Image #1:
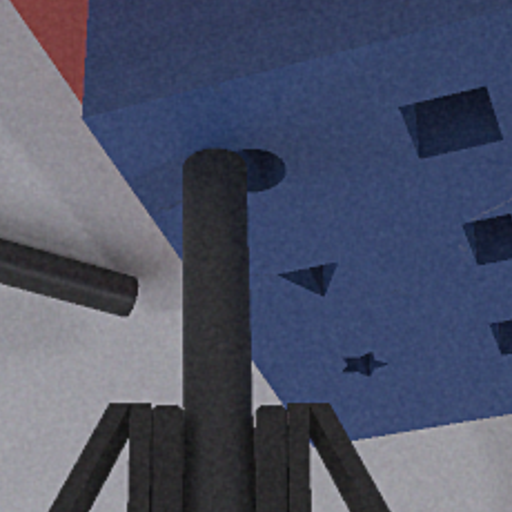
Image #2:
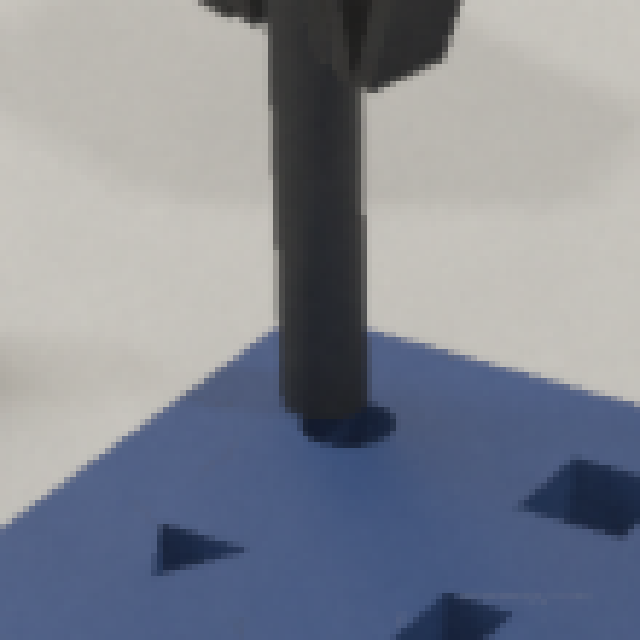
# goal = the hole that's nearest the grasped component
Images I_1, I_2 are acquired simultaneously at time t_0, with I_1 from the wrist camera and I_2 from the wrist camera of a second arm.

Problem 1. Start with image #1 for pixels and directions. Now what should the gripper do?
Shift the grasped component 3.1 mm to the right and 0.7 mm away from the viewer. Then guide it straight in.
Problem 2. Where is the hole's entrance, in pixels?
(251, 171)
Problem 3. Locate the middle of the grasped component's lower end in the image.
(214, 168)
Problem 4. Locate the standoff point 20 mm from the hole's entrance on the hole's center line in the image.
(254, 378)
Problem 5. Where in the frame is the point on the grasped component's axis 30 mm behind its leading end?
(219, 498)
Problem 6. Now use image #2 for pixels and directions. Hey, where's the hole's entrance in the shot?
(347, 423)
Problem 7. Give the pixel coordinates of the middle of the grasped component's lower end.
(325, 397)
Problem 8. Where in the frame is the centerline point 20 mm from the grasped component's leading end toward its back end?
(315, 87)
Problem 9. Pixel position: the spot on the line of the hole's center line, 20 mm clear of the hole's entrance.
(341, 108)
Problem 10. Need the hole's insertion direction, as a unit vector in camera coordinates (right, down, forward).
[-0.02, 0.80, 0.59]
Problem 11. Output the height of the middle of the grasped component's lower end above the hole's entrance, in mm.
0.2 mm
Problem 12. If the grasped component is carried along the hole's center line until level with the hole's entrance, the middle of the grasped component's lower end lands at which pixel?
(325, 401)
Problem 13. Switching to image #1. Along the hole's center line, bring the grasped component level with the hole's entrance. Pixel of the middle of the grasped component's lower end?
(214, 166)
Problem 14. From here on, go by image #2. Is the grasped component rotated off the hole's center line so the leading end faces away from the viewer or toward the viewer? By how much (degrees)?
Away, 1 deg
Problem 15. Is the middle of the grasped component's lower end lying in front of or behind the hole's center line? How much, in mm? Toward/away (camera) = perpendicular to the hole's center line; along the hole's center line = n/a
Behind, 2.9 mm
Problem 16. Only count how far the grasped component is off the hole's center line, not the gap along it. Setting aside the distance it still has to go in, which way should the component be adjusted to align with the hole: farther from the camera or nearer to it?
Nearer
